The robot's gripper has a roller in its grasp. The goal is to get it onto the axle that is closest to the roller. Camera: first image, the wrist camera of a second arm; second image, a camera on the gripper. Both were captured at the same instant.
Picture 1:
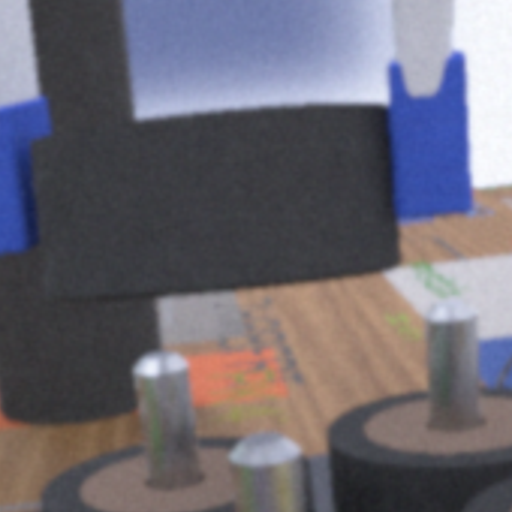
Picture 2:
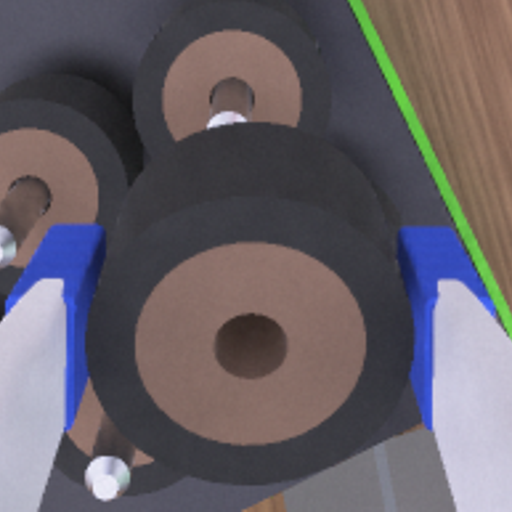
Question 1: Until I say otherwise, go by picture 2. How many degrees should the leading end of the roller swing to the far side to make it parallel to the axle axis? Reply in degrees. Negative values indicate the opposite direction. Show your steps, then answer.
Leading end at (251, 244)
20 mm back along its center line: (250, 343)
If it were straight, that would be at (250, 324)
The difference has a component of 19.6 px to the far side
At about 6.87 px/mm, that's 19.6 / 6.87 = 2.9 mm
Its rear end leans asin(2.9 / 20) = 8° that way, so its leading end points to the near side
Answer: 8

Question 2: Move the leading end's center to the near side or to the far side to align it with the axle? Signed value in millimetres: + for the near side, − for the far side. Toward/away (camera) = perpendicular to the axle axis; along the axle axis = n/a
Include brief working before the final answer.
Picture 2: leading end at (251, 244), axle at (227, 137)
Picture 1: leading end at (223, 283), axle at (263, 438)
Let g be the gap along the axis, d the offset away from picture 2's camera, and s the offset to the right in picture 2
s ≈ 5.6 mm
In picture 2 it looks 16.9 mm out along the axis: 0.38 g + 0.92 d - 0.05 s = 16.9
In picture 1 it looks 21.2 mm out along the axis: 0.95 g + 0.3 d + 0.06 s = 21.2
Solving: g = 18.5 mm, d = 11.0 mm
Answer: 11.0
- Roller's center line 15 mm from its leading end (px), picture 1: (213, 170)
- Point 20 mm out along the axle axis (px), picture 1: (248, 286)
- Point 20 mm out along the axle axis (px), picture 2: (222, 185)
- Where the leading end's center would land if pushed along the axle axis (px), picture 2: (252, 192)
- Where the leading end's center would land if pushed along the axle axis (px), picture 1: (237, 414)

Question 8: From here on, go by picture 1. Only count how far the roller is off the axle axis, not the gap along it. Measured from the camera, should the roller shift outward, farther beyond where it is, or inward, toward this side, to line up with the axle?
Inward

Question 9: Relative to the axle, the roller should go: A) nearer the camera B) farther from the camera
A

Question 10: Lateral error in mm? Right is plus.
-3.1 mm
